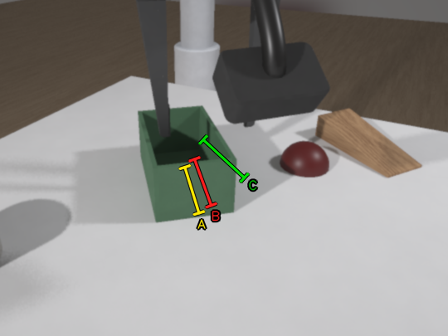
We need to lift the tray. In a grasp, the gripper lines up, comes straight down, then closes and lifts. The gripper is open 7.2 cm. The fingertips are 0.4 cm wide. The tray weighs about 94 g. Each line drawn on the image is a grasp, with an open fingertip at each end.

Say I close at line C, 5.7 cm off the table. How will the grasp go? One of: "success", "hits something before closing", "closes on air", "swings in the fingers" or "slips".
closes on air
